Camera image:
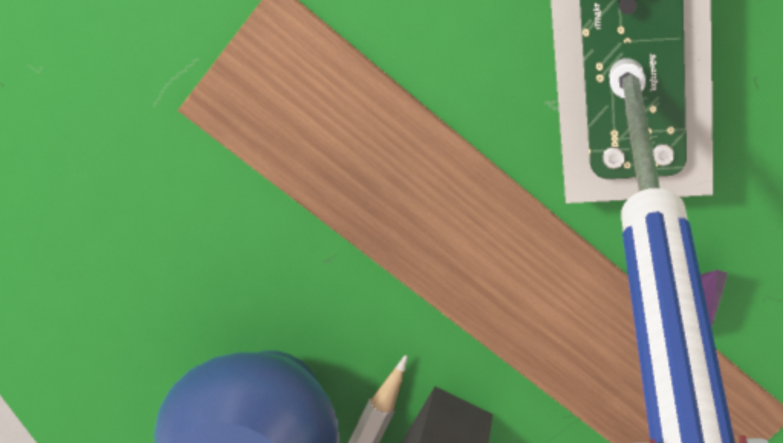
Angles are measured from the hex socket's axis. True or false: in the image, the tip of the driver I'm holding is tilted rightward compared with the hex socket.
False

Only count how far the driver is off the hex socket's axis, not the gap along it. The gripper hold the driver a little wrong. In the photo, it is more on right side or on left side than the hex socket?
Right side

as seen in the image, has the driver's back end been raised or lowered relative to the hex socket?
it's been lowered.
